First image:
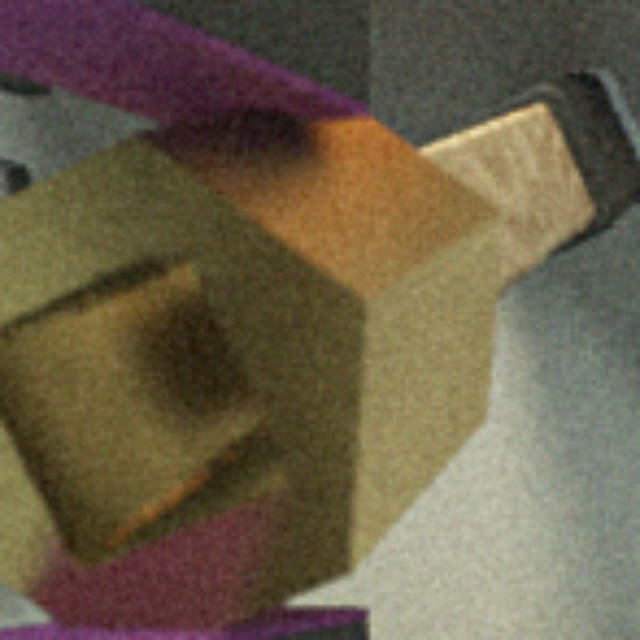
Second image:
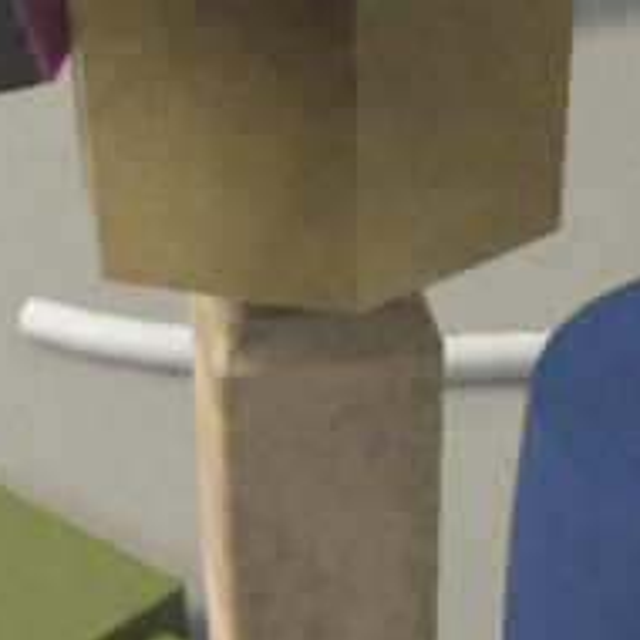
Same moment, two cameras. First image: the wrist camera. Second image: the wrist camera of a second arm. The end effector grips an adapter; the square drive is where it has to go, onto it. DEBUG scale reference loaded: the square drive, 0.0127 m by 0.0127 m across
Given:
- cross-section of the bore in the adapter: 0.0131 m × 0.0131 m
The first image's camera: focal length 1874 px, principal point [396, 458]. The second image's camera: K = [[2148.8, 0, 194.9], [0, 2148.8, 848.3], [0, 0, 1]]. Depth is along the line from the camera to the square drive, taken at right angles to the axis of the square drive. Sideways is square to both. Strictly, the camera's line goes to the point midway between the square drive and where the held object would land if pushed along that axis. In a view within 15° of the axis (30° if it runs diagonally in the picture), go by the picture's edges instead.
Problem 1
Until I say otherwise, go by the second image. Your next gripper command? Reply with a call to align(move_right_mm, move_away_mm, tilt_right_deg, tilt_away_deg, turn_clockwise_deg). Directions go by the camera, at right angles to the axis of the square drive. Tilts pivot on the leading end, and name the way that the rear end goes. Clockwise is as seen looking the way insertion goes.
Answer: align(0.0, 0.0, 0, 0, 0)
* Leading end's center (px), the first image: [321, 297]
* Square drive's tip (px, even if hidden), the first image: [340, 286]
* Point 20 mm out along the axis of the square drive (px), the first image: [245, 340]
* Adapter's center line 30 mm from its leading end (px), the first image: [158, 393]
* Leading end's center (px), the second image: [310, 200]
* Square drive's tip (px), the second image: [311, 275]
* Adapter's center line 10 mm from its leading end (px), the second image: [307, 13]
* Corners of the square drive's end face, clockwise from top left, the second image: [205, 242], [387, 223], [424, 310], [230, 331]
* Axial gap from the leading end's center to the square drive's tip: 4.4 mm
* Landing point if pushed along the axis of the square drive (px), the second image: [312, 275]
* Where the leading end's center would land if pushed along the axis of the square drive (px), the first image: [340, 287]
